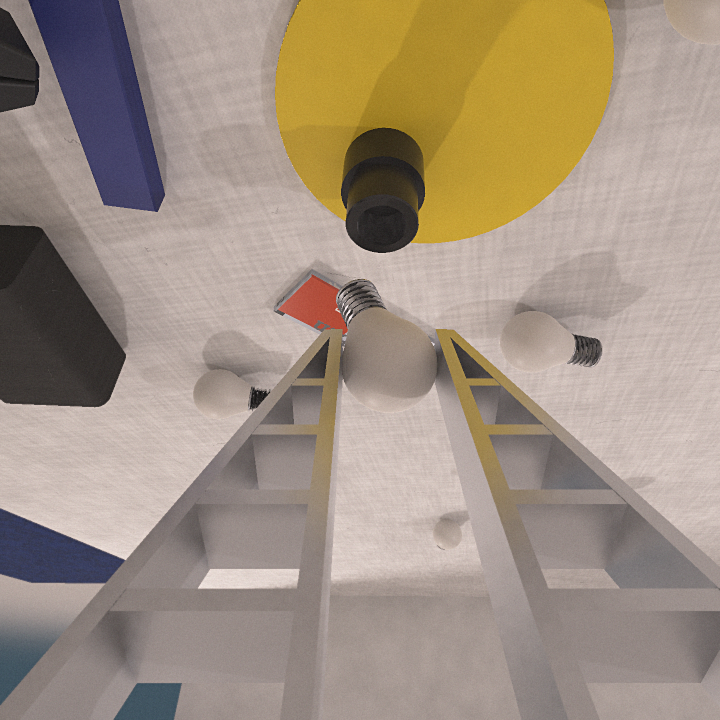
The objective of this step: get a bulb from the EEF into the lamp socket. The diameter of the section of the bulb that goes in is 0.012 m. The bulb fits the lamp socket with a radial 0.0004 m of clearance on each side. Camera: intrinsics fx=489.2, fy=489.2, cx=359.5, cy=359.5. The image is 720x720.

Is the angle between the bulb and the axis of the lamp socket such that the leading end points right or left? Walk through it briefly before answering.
Leading end at [355, 294]
30 mm back along its center line: [394, 376]
If it were straight, that would be at [348, 385]
The difference has a component of 45.0 px right
At about 4.12 px/mm, that's 45.0 / 4.12 = 10.9 mm
Its rear end leans asin(10.9 / 30) = 21° that way, so its leading end points left
=> Left
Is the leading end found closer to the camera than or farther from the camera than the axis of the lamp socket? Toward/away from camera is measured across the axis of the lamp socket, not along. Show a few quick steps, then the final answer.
Leading end at [355, 294], lamp socket at [381, 226]
Gap along the axis ≈ 6.4 mm
Pushed straight in, it lands at [356, 277]
Its miss has a component of 52.4 px farther from the camera
Scale that way ≈ 2.79 px/mm
Offset = 52.4 / 2.79 = 18.8 mm
=> Farther
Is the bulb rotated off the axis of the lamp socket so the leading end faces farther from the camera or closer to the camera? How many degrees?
Farther, 4 degrees
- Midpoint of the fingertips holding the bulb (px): [388, 351]
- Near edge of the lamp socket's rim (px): [383, 205]
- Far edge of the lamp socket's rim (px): [380, 245]
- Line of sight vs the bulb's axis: 47 degrees
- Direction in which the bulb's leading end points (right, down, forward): [-0.32, -0.74, 0.59]
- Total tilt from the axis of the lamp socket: 22 degrees
